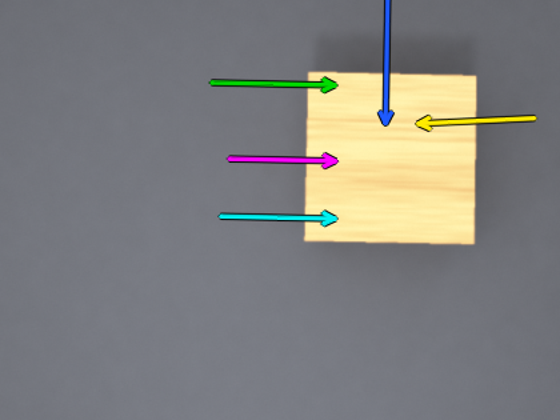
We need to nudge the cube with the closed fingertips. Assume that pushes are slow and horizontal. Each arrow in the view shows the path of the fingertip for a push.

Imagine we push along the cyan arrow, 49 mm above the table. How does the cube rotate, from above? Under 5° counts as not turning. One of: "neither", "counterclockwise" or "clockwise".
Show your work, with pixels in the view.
The push goes from [221, 216] to [334, 218].
In the view, it goes mostly right.
The center of mass is at [387, 161].
The push's line passes below the center of mass.
Pushing right, below the center of mass, turns it counterclockwise.
Answer: counterclockwise
